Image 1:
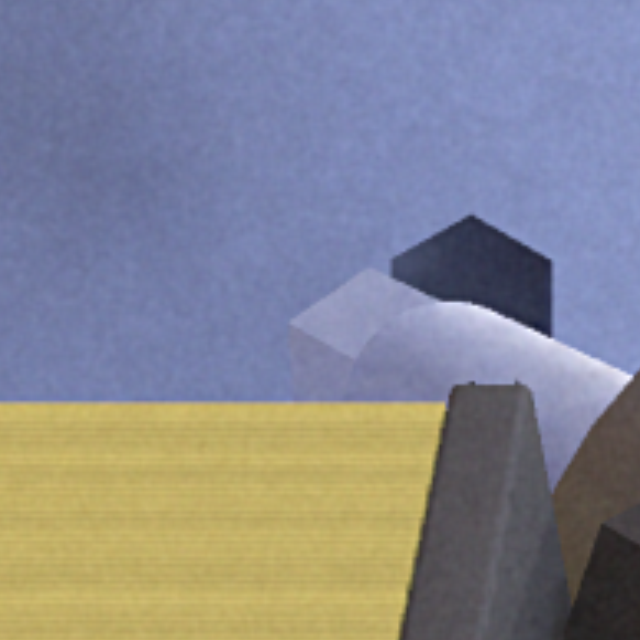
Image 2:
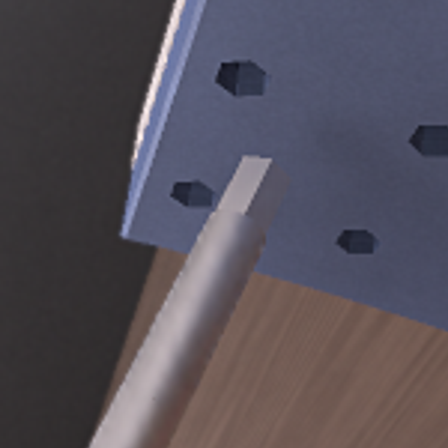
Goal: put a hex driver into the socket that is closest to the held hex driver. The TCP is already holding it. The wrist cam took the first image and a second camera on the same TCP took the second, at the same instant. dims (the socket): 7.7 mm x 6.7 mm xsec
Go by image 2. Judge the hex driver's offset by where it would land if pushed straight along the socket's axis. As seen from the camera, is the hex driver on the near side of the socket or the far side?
far

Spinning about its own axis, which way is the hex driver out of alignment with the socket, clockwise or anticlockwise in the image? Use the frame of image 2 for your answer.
It's out anticlockwise.

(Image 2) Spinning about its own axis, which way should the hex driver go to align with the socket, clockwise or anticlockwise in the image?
It should go clockwise.

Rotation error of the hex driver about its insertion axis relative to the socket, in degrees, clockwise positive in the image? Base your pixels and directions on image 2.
-2

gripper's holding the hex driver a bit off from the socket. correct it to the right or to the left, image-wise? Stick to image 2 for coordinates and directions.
to the left

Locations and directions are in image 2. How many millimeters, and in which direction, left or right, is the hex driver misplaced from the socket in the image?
4.0 mm, right

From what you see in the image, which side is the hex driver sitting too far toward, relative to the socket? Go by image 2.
The right

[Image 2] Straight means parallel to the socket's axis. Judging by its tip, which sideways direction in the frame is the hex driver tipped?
Right

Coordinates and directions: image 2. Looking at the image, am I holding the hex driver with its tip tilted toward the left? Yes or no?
No

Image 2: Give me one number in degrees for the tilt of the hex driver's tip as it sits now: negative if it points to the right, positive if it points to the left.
-15°
